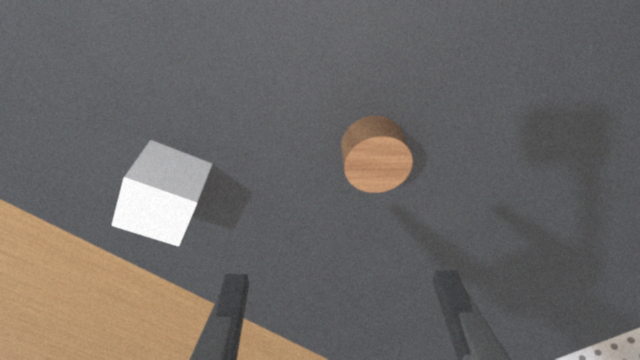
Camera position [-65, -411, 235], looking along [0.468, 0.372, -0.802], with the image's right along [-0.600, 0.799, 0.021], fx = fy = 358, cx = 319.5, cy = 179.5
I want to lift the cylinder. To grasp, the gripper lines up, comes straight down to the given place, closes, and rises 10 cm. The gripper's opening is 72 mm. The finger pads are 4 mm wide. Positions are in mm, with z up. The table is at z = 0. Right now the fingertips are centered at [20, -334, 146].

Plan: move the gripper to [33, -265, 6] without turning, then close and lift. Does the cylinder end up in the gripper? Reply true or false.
false

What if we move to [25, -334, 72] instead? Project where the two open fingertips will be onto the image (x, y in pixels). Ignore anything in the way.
[262, 175] and [390, 173]

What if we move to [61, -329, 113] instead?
[226, 271] and [363, 268]

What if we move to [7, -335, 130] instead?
[268, 229] and [444, 226]
